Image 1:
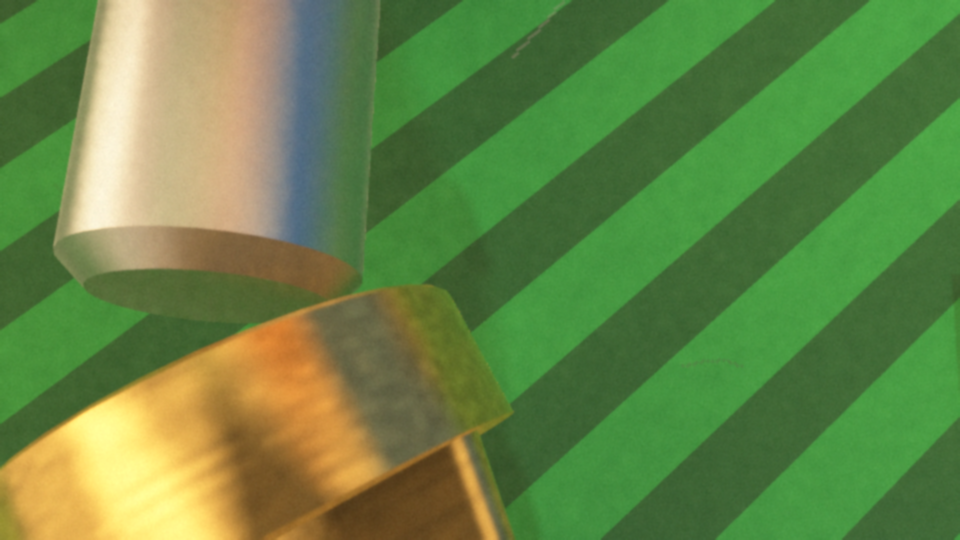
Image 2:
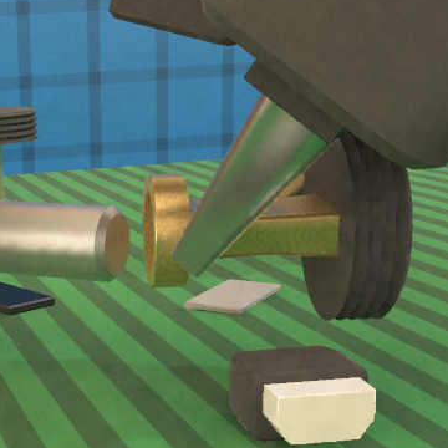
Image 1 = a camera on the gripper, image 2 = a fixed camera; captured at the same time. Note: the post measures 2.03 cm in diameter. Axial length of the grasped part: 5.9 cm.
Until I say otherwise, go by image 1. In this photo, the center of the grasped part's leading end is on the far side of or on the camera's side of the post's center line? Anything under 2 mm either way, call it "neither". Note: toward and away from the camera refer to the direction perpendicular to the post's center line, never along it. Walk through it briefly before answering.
Image 1: leading end at (242, 402), post at (213, 300)
Image 2: leading end at (148, 231), post at (117, 244)
Let g be the gap along the axis, d the offset away from image 1's camera, and s the offset to the right in image 1
s ≈ 2.5 mm
In image 1 it looks 6.2 mm out along the axis: 0.98 g + 0.21 d = 6.2
In image 2 it looks -3.9 mm across the axis (down is positive): 1.0 d + 0.08 s = -3.9
Solving: g = 7.2 mm, d = -4.1 mm
Answer: Camera's side
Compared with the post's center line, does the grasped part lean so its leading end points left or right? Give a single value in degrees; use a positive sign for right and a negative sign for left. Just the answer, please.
-28
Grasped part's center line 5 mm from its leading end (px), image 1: (275, 474)
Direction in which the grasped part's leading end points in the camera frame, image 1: [-0.47, -0.85, 0.22]
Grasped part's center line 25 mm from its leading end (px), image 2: (245, 227)
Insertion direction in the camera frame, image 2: [-0.85, -0.10, 0.52]
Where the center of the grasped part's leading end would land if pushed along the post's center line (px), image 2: (123, 230)
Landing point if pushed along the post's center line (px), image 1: (253, 290)
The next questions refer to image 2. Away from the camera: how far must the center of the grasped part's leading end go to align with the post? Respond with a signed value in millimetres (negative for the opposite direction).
-2.8
